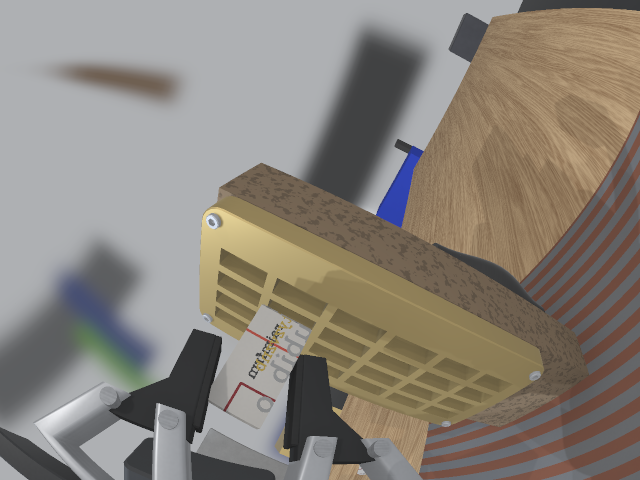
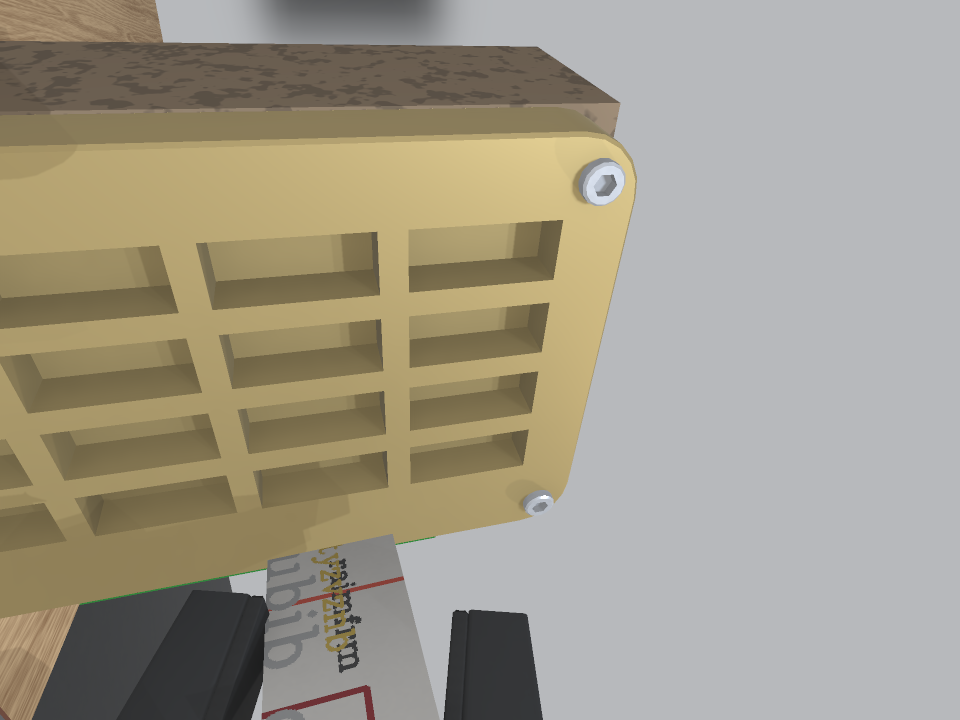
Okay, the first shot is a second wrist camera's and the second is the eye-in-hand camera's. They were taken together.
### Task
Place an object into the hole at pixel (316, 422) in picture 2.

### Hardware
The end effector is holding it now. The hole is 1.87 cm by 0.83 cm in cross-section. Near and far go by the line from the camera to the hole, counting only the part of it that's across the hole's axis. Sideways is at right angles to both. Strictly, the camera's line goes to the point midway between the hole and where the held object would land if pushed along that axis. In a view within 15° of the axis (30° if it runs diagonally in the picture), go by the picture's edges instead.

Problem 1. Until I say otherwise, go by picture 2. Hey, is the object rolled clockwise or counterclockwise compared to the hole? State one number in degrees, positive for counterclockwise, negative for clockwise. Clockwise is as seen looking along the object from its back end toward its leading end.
+1.0
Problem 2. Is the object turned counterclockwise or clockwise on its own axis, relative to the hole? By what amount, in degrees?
1.0° counterclockwise
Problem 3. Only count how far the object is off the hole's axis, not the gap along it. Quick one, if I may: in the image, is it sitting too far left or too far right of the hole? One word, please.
right
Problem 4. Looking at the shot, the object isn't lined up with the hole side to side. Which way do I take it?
Left
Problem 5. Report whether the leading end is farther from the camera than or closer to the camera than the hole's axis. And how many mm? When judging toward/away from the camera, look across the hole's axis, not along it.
14.5 mm farther
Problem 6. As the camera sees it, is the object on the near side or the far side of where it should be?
the far side
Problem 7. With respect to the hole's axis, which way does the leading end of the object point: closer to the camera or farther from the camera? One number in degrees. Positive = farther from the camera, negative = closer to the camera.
+16.2
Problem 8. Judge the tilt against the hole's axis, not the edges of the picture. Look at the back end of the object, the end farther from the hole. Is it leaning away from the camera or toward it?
Toward it
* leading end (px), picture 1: (286, 319)
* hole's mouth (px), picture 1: (290, 317)
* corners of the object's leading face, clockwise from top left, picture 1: (264, 304), (310, 328), (307, 332), (264, 310)
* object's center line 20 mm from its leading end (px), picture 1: (253, 377)
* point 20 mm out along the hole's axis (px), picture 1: (266, 359)
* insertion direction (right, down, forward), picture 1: [0.34, -0.52, 0.78]
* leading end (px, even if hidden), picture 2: (334, 561)
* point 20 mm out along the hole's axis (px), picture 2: (327, 548)
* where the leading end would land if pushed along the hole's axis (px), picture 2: (327, 491)
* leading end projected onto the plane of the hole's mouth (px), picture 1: (300, 293)
